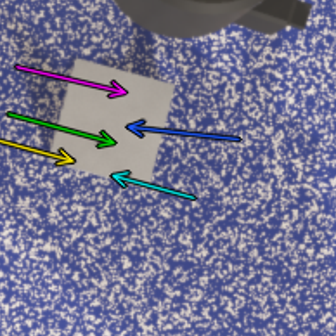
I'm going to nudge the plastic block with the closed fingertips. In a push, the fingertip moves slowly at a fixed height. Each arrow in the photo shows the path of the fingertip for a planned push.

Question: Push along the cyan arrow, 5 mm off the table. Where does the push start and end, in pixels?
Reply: From [194, 198] to [113, 175]

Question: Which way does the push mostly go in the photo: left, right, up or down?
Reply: left

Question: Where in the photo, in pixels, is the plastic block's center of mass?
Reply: [108, 124]

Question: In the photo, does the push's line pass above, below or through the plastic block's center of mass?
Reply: Below it

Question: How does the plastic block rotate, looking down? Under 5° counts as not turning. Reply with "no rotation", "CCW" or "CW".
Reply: CW
